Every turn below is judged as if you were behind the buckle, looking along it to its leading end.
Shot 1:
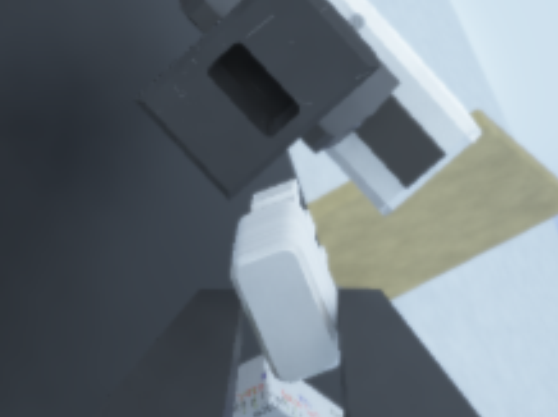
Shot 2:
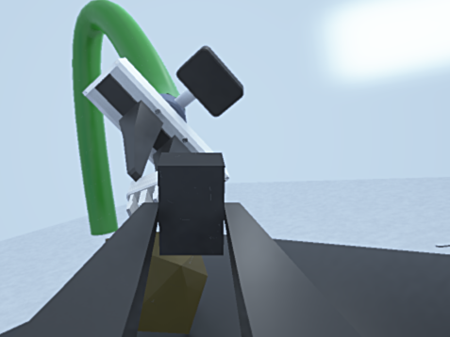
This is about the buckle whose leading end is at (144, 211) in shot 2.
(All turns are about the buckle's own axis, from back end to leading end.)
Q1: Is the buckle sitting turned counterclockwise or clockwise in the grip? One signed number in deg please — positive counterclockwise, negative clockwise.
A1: 21
